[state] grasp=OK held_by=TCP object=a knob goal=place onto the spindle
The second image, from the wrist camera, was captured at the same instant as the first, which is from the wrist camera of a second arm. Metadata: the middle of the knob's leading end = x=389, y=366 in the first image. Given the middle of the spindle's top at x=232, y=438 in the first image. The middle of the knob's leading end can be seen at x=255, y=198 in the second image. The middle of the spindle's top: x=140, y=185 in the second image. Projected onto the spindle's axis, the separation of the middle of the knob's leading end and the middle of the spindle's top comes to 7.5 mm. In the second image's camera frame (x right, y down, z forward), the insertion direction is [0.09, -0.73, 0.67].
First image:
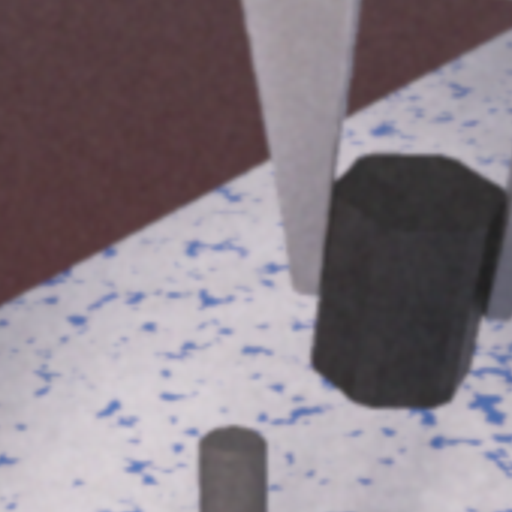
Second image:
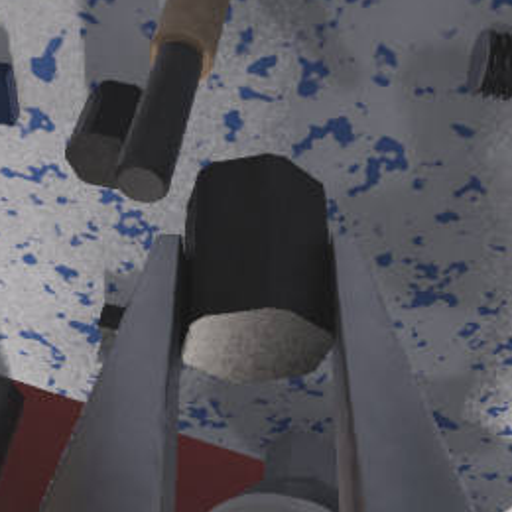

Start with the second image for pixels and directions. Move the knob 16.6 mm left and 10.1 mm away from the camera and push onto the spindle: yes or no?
No. Tilt the knob's rear end 8.3° left and 7.1° towards the camera, pivoting on its leading end. Then make that move, and slide it straight on.
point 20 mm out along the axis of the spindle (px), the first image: x=229, y=283
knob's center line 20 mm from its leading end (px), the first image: x=415, y=219
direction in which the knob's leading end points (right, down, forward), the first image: [-0.06, 0.77, 0.64]
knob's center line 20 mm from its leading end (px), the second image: x=256, y=323
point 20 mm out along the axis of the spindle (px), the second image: x=109, y=282
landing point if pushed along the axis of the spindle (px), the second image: x=261, y=163
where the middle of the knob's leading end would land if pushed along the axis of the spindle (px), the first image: x=387, y=422
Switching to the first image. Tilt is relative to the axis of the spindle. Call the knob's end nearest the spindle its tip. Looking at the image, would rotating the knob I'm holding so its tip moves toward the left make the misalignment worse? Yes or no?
Yes
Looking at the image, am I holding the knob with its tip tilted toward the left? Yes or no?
Yes
